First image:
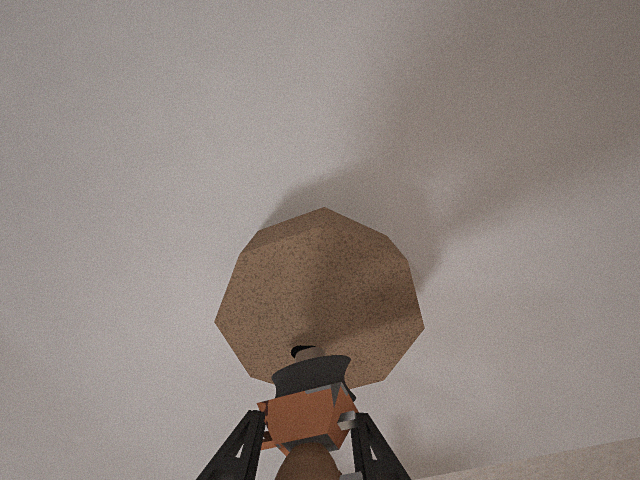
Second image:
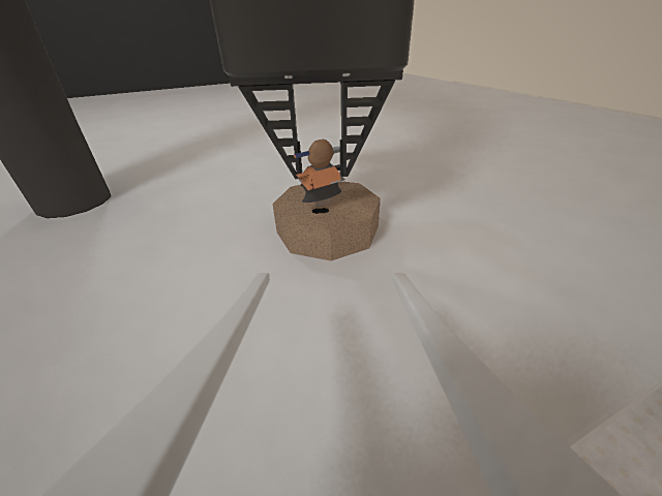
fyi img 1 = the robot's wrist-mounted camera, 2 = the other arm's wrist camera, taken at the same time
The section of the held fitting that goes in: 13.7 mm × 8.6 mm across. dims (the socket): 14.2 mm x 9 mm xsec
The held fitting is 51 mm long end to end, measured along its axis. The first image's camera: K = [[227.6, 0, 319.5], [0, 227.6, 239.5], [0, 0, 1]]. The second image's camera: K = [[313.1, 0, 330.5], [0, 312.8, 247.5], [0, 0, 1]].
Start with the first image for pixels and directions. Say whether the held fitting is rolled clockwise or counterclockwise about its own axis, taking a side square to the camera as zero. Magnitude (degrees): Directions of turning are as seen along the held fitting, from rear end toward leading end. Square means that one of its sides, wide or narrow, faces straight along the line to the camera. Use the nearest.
Counterclockwise, 24 degrees
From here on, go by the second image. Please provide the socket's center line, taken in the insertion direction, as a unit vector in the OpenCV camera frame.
[0.03, 0.81, 0.59]
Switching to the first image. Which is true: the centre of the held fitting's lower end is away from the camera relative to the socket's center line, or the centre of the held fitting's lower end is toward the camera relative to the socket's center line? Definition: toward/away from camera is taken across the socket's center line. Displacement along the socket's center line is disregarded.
Toward
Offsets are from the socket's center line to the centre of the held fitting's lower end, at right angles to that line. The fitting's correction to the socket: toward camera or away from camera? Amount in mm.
Away from camera, 4.2 mm.
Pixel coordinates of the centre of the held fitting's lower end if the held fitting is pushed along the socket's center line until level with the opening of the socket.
[310, 346]
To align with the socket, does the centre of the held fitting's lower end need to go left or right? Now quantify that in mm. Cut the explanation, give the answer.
Left, 2.1 mm
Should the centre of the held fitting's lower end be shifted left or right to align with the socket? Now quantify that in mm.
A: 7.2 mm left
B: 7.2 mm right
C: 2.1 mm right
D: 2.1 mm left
D
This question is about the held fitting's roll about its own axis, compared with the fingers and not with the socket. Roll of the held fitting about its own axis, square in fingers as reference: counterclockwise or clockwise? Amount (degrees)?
Counterclockwise, 24 degrees
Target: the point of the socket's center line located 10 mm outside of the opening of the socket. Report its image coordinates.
[304, 372]
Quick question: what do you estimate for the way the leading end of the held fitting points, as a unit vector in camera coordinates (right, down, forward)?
[0.00, -0.44, 0.90]
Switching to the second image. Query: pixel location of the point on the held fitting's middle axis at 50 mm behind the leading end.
[320, 142]
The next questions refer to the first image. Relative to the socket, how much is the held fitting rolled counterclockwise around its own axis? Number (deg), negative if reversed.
24
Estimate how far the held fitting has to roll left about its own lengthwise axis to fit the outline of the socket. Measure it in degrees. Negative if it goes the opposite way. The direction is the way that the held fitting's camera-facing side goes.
-24
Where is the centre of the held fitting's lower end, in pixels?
[310, 354]
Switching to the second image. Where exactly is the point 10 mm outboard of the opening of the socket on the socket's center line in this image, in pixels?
[319, 199]
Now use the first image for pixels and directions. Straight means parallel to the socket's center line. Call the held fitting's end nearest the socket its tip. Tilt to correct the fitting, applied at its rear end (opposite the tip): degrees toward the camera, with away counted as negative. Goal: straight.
5°
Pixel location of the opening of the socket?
[306, 352]
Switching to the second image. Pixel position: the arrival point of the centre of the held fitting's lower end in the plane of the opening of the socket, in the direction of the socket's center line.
[322, 208]
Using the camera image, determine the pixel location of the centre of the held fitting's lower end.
[322, 202]
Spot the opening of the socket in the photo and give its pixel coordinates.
[320, 210]
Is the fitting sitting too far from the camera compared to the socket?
Yes
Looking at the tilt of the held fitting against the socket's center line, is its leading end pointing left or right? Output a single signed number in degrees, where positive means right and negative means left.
0
